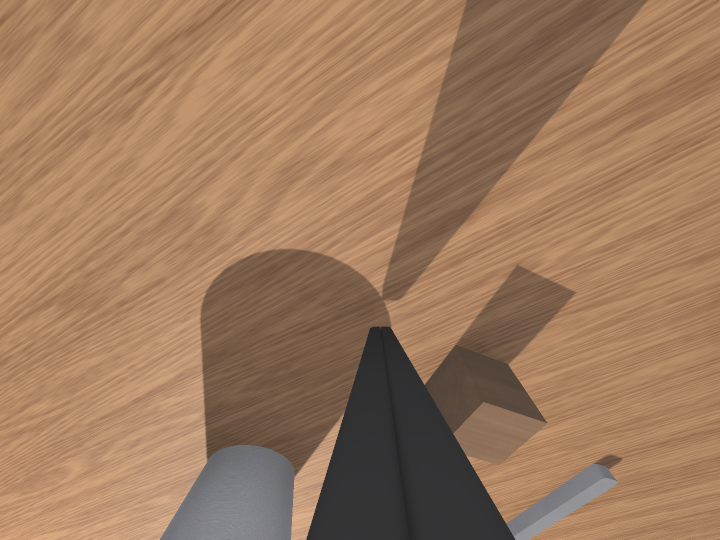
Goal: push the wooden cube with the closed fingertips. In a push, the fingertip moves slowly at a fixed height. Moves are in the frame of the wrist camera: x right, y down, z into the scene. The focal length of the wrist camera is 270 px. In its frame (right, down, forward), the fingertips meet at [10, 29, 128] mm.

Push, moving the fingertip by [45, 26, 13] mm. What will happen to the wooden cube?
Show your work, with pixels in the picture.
The push goes from [380, 331] to [464, 374].
In the picture, it goes mostly right.
The center of mass is at [476, 402]. Projected to the push's height, it's at [471, 390].
The push's line passes above the center of mass.
Pushing right, above the center of mass, turns it clockwise.
Answer: It slides, and turns clockwise by about 25° (seen from above).

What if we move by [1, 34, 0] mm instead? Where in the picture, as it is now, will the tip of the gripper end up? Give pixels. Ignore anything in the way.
[381, 403]

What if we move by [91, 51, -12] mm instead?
[592, 455]

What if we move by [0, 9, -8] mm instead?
[381, 355]
